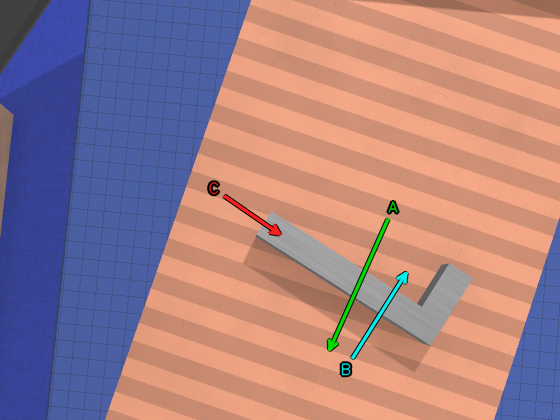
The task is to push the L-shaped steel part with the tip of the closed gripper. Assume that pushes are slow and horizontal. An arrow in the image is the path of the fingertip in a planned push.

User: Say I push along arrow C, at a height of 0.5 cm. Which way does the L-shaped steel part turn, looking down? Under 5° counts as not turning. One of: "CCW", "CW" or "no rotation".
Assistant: no rotation
